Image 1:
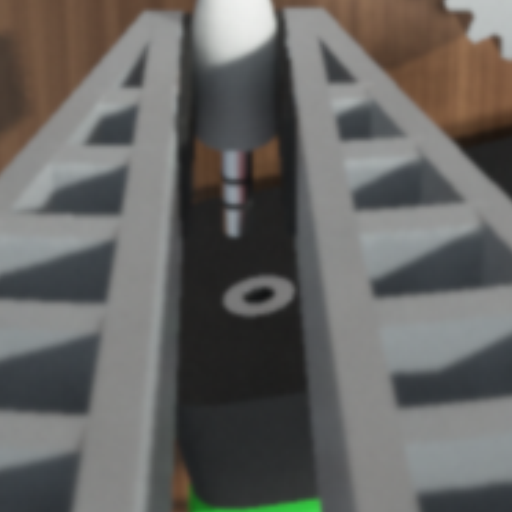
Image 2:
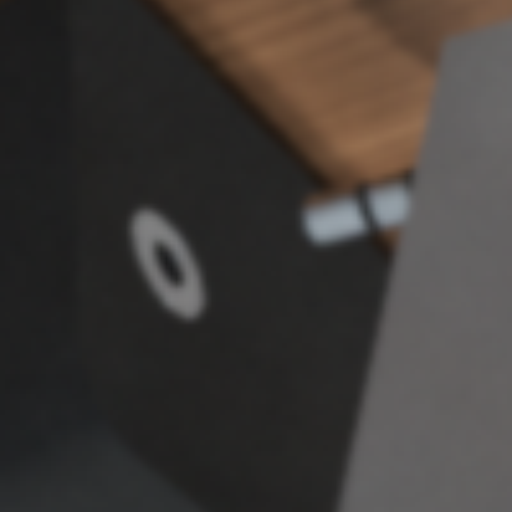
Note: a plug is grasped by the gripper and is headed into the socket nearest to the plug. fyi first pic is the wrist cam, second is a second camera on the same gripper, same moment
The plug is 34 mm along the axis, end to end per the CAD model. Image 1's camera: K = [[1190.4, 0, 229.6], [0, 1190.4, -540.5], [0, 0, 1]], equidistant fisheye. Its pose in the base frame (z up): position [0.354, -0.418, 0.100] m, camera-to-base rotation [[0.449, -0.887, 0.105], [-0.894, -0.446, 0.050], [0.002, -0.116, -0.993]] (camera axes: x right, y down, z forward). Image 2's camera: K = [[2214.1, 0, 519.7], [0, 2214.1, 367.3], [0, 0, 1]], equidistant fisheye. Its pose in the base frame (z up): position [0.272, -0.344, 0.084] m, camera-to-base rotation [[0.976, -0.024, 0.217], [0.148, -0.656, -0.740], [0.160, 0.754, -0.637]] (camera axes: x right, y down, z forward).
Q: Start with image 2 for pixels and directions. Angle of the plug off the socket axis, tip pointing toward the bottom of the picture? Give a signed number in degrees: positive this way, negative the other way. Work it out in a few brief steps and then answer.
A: Tip at (308, 223)
10 mm back along its center line: (444, 184)
If it were straight, that would be at (432, 158)
The difference has a component of 29.1 px toward the bottom of the picture
At about 14.84 px/mm, that's 29.1 / 14.84 = 2.0 mm
Its tail end leans asin(2.0 / 10) = 12° that way, so its tip points toward the top of the picture
So: -12

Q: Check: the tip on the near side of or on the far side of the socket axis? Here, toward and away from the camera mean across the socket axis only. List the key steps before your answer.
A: Image 2: tip at (308, 223), socket at (167, 263)
Image 1: tip at (238, 231), socket at (258, 295)
Let g be the gap along the axis, d the offset away from image 2's camera, and s the offset downward in image 2
s ≈ 2.2 mm
In image 2 it looks 9.8 mm out along the axis: 0.92 g + 0.39 d = 9.8
In image 1 it looks -0.5 mm across the axis (right is positive): 0.74 d + 0.68 s = -0.5
Solving: g = 11.8 mm, d = -2.7 mm
So: Near side

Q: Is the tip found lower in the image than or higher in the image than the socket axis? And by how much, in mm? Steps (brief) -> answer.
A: Tip at (308, 223), socket at (167, 263)
Gap along the axis ≈ 11.8 mm
Pushed straight in, it lands at (168, 297)
Its miss has a component of 30.4 px toward the bottom of the picture
Scale that way ≈ 14.09 px/mm
Offset = 30.4 / 14.09 = 2.2 mm
So: Lower, 2.2 mm

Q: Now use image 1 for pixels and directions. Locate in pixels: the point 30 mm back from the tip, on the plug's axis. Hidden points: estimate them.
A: (233, 3)

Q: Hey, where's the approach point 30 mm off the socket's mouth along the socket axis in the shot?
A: (208, 81)

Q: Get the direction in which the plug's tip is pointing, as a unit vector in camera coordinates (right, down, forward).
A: [0.02, 1.00, -0.01]

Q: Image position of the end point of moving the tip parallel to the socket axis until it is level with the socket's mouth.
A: (257, 311)
